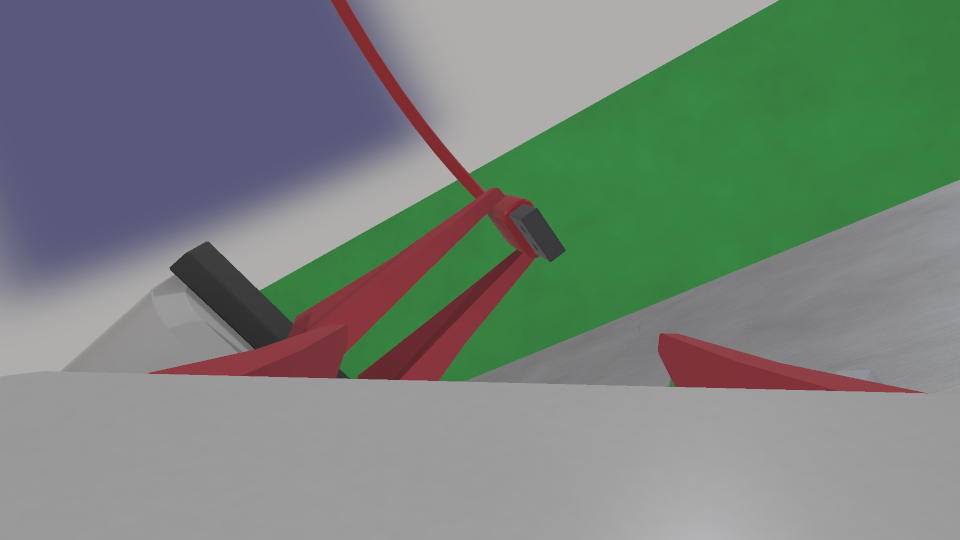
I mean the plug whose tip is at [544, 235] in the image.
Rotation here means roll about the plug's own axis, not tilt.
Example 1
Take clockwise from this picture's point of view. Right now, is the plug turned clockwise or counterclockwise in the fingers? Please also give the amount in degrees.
5° clockwise
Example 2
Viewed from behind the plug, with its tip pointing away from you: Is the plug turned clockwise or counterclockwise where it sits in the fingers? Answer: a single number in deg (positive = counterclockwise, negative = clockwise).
5
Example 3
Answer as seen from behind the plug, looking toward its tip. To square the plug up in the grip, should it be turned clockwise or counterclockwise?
clockwise
